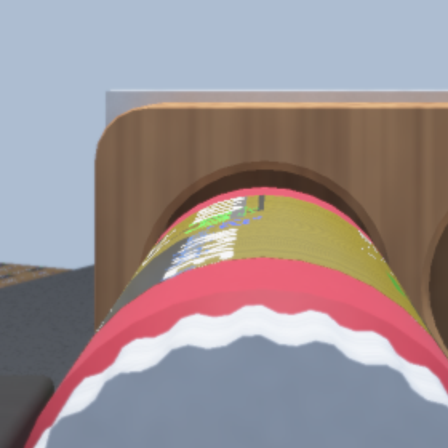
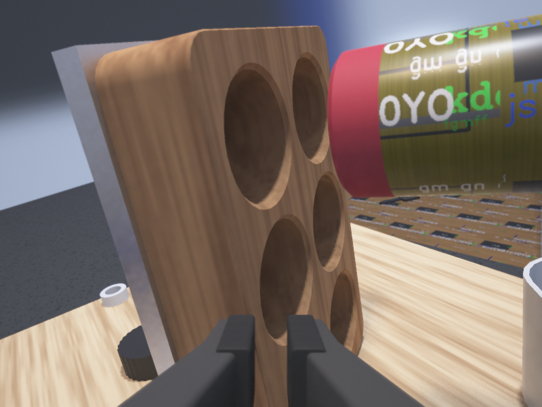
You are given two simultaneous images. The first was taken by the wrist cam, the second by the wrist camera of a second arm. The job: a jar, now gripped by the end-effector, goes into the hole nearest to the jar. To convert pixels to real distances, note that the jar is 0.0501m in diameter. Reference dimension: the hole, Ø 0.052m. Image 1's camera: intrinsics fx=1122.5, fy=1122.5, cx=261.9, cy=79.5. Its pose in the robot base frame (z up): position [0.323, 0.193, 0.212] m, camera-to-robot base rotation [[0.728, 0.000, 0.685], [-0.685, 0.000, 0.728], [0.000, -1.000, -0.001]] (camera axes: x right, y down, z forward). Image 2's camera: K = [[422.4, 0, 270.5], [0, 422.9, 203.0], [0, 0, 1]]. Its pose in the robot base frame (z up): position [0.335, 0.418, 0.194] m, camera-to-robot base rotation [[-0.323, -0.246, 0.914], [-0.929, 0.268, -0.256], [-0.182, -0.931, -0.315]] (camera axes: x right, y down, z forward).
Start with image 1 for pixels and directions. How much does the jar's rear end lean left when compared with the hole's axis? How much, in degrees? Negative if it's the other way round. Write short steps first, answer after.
Leading end at [264, 318]
50 mm back along its center line: [263, 393]
If it were straight, that would be at [264, 392]
The difference has a component of 1.0 px left
At about 6.92 px/mm, that's 1.0 / 6.92 = 0.1 mm
Its rear end leans asin(0.1 / 50) = 0° that way
Answer: 0
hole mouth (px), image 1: [264, 288]
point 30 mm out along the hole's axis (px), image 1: [264, 317]
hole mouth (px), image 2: [262, 137]
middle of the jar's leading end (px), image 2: [348, 126]
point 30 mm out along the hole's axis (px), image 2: [337, 129]
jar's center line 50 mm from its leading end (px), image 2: [511, 109]
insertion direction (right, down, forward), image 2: [-0.90, 0.03, 0.44]
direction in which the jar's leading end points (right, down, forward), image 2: [-0.90, 0.02, 0.44]
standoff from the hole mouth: 34.0 mm
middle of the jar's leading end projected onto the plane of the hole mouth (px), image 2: [262, 136]
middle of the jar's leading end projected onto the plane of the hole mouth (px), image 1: [264, 285]
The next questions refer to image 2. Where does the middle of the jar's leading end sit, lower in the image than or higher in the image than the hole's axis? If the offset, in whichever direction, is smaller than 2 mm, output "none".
none
